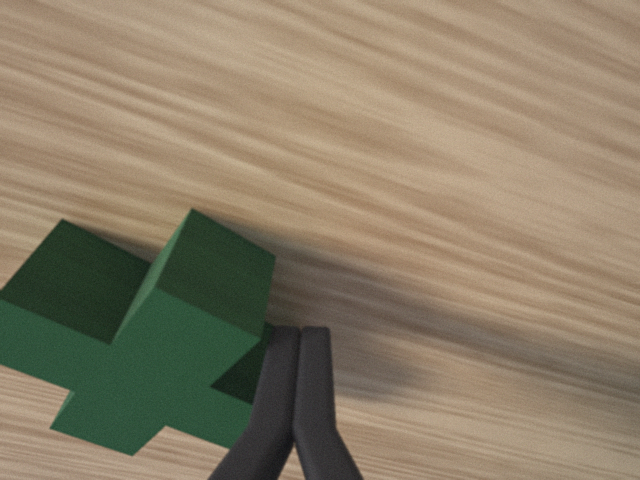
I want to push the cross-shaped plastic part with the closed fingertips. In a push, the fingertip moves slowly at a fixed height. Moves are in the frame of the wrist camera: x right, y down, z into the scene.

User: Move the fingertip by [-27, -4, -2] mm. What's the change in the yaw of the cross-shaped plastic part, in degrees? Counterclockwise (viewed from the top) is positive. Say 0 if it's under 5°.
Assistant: 21
